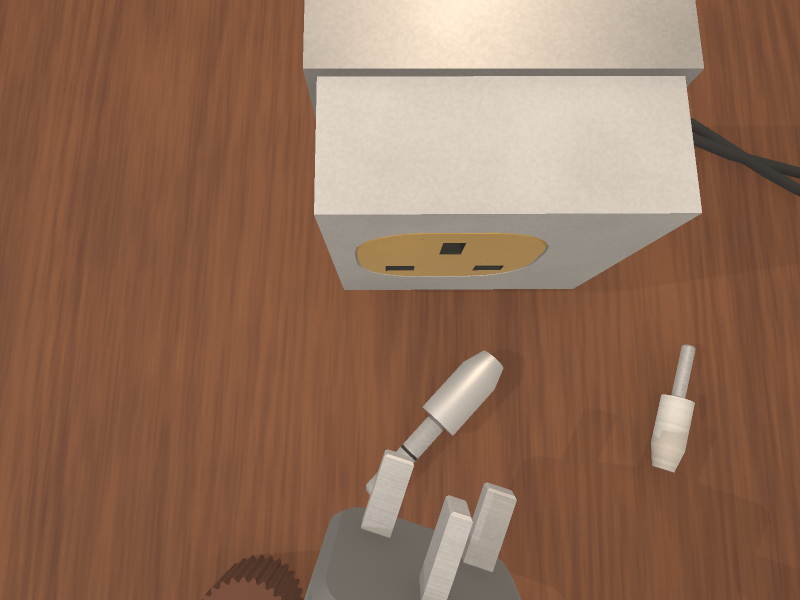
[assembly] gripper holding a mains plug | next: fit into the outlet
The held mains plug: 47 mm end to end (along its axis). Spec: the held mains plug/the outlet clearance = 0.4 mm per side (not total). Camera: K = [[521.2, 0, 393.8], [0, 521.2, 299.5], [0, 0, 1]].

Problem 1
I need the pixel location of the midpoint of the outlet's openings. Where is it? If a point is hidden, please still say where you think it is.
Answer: (448, 258)
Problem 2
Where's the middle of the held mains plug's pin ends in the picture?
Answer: (455, 489)
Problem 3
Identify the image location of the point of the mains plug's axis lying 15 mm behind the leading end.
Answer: (430, 564)
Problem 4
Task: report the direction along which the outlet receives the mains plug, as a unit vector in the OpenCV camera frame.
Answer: [-0.01, -0.98, 0.18]
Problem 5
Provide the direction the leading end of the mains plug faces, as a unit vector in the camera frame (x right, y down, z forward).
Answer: [0.31, -0.95, -0.02]
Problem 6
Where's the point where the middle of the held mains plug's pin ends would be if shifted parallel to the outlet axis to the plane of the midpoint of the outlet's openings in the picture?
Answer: (448, 240)
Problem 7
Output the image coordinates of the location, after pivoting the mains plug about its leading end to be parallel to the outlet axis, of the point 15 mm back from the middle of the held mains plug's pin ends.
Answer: (457, 575)
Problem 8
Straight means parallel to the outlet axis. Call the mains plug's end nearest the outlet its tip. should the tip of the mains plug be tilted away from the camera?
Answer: yes
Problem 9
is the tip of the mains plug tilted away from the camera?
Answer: no
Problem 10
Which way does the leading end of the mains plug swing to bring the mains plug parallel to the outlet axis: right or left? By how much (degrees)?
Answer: Left, 20°
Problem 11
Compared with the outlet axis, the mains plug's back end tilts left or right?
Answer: Left
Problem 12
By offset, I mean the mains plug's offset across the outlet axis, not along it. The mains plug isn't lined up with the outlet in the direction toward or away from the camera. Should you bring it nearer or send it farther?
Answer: Farther
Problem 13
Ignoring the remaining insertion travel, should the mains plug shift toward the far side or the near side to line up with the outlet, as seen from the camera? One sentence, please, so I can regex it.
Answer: It should shift toward the far side.
